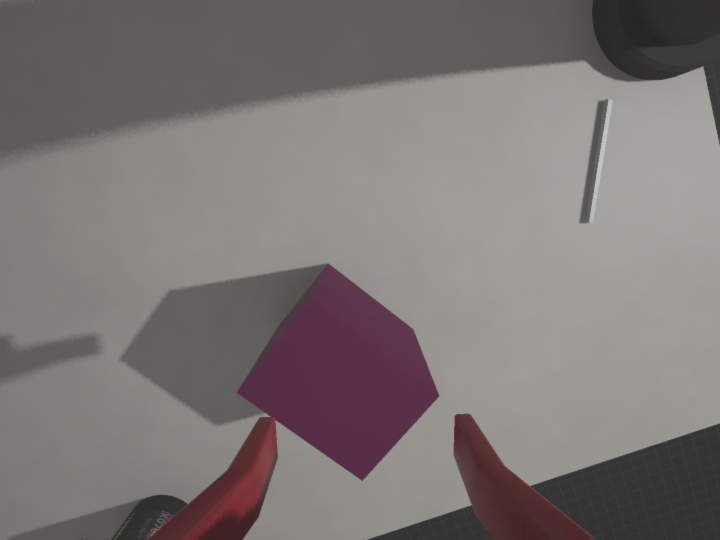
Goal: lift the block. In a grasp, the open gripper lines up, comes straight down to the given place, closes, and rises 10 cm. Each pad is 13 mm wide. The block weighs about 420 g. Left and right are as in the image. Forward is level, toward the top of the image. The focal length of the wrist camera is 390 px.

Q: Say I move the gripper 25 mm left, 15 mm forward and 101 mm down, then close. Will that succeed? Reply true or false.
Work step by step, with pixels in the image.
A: Open fingertips: (268, 293) and (360, 291)
Their height above the table: 76 mm
Way in: clear.
The fingers overlap it by 21 mm from their tips.
They meet a corner or a slope.
That's too steep for friction to hold.
Answer: false

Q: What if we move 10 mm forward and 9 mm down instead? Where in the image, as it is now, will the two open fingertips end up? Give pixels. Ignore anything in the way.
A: (281, 387) and (448, 384)

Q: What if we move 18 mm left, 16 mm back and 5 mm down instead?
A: (221, 477) and (385, 474)

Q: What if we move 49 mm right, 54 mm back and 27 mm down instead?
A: (431, 524) and (562, 522)

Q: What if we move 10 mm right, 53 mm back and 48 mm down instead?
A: (330, 480) and (445, 479)

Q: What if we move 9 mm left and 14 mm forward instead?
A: (240, 391) and (421, 388)

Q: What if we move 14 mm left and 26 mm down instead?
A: (250, 391) and (393, 389)

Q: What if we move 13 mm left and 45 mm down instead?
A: (267, 366) and (391, 364)

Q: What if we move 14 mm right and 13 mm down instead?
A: (330, 413) and (489, 410)
